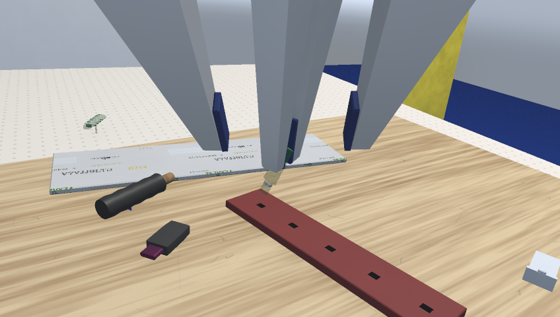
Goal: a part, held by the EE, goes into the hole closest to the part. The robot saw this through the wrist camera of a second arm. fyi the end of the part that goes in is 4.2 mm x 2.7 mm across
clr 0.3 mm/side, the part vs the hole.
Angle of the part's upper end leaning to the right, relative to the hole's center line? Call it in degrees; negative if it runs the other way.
22
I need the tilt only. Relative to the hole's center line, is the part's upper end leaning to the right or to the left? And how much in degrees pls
22° right
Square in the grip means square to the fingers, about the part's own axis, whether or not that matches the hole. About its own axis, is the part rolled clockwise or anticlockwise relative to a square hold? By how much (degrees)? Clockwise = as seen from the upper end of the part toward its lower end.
Can't tell exactly from this view: probably between 32° clockwise and 29° anticlockwise. I'd look again from closer, or from another side.
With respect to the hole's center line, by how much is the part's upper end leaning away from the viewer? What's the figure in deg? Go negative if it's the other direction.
7
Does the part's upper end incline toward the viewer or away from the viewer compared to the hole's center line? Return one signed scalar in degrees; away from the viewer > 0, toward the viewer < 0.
7
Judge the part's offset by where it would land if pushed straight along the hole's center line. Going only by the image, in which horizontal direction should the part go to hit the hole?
Leftward
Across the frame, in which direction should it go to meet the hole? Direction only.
left
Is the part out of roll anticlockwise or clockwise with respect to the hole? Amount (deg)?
Hard to tell from this view: probably between 29° clockwise and 32° anticlockwise. A closer look or another angle would help.
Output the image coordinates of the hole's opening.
(261, 205)
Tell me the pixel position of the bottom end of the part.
(263, 192)
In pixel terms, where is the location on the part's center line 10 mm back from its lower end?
(271, 176)
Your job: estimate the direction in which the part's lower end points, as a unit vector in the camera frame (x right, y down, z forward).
[-0.44, 0.86, 0.24]
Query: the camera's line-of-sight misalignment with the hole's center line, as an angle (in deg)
61
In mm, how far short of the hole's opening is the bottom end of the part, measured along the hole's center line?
8.5 mm
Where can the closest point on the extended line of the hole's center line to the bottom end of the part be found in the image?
(261, 191)
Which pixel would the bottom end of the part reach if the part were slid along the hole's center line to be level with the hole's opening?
(262, 206)
